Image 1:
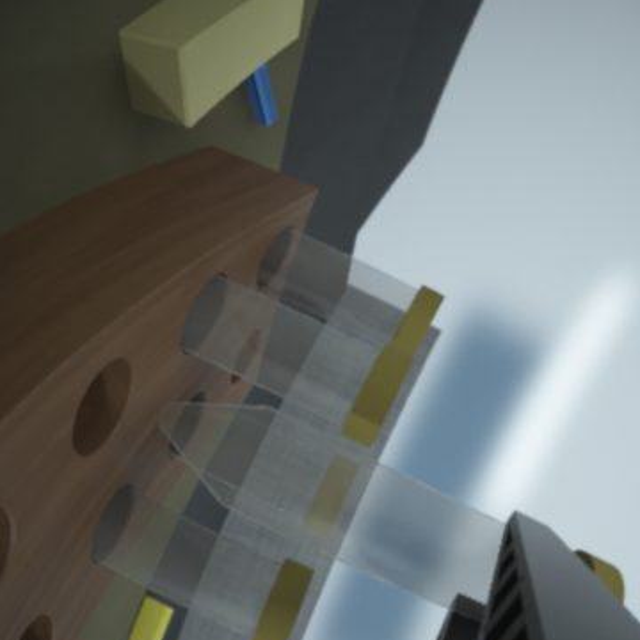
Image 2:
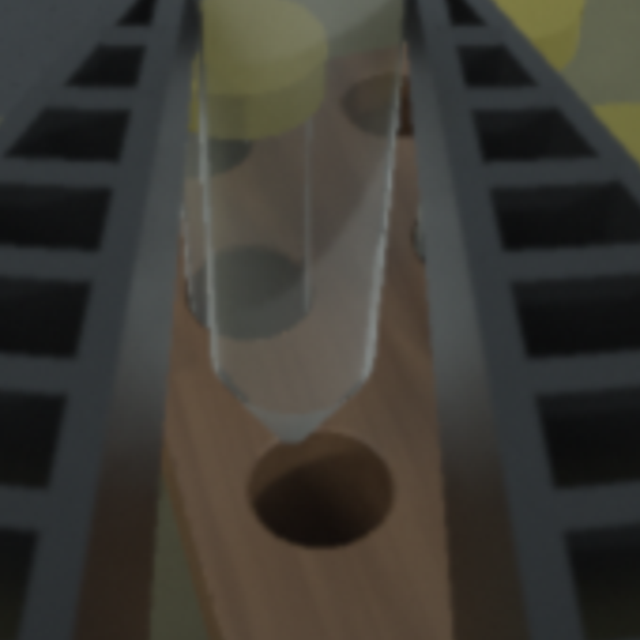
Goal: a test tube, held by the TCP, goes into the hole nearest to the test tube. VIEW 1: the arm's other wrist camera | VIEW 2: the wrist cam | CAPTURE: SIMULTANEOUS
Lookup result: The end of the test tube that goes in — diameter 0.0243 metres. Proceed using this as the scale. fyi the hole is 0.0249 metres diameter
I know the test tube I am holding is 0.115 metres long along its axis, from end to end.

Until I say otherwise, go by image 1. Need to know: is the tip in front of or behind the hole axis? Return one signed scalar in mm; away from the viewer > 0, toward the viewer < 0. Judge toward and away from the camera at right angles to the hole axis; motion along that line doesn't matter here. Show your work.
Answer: Image 1: tip at (165,414), hole at (105,409)
Image 2: tip at (290,428), hole at (321,485)
Let g be the gap along the axis, d the offset away from image 1's camera, and s the offset downward in image 1
s ≈ -5.4 mm
In image 1 it looks 13.7 mm out along the axis: 0.9 g + 0.44 d + 0.01 s = 13.7
In image 2 it looks -5.2 mm across the axis (right is positive): 0.53 d + 0.85 s = -5.2
Solving: g = 15.8 mm, d = -1.2 mm
Answer: -1.2
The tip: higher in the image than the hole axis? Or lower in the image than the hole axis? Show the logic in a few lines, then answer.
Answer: Tip at (165,414), hole at (105,409)
Gap along the axis ≈ 15.9 mm
Pushed straight in, it lands at (113,387)
Its miss has a component of 23.1 px toward the top of the picture
Scale that way ≈ 4.29 px/mm
Offset = 23.1 / 4.29 = 5.4 mm
Answer: higher
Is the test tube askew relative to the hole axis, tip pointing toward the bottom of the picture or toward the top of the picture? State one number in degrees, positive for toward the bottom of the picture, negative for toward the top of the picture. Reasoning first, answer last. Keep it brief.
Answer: Tip at (165,414)
50 mm back along its center line: (355,510)
If it were straight, that would be at (357,506)
The difference has a component of 3.5 px toward the bottom of the picture
At about 4.42 px/mm, that's 3.5 / 4.42 = 0.8 mm
Its tail end leans asin(0.8 / 50) = 1° that way, so its tip points toward the top of the picture
Answer: -1
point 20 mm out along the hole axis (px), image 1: (171,443)
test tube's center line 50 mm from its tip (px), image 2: (295,222)
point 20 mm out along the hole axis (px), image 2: (323,424)
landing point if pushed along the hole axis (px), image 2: (291,476)
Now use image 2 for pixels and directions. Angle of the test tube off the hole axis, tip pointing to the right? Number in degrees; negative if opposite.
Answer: -1
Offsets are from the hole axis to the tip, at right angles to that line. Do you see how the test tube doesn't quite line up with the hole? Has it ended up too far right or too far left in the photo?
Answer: It's ended up too far left.
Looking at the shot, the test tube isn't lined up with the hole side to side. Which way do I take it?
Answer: Right
